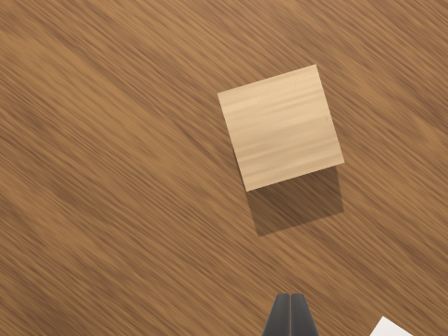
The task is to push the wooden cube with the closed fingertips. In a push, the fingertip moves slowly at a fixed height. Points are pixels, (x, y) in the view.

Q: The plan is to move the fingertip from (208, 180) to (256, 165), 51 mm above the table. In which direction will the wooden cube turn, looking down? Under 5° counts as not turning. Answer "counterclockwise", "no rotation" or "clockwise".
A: counterclockwise
